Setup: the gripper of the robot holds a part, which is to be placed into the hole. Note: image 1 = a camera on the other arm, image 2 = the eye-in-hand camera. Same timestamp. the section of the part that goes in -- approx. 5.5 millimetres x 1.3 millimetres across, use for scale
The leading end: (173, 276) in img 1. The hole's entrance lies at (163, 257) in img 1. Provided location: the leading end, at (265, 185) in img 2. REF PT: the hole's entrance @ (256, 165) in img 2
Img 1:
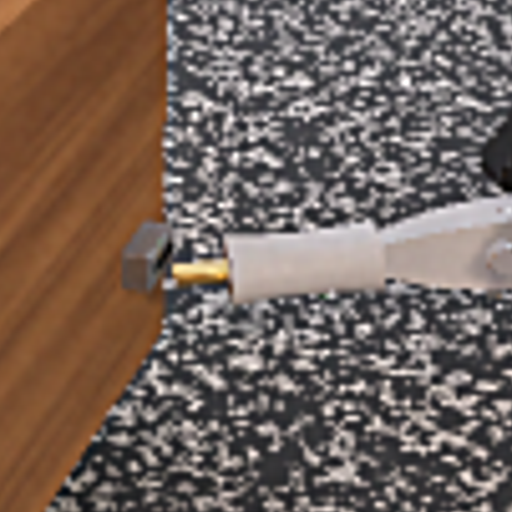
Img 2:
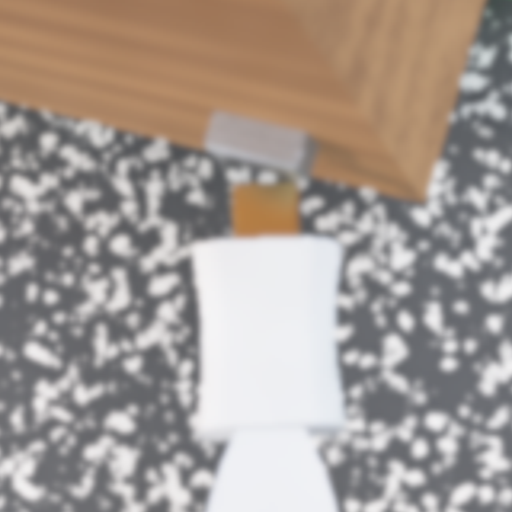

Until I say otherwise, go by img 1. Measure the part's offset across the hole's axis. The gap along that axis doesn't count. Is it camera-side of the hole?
No.

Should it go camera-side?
Yes.

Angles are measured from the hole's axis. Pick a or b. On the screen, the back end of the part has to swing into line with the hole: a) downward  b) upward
a

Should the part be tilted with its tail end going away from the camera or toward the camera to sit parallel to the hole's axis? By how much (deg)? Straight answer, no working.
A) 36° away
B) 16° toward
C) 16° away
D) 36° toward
B
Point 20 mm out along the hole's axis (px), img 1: (353, 282)
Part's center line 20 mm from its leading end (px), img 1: (366, 256)
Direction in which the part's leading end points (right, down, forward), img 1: [-0.99, 0.10, 0.03]
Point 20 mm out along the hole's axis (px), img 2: (188, 398)
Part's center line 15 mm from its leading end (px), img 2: (269, 358)
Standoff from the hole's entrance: 0.10 cm
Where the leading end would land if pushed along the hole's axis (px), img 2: (268, 174)
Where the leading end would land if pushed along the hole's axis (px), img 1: (164, 274)
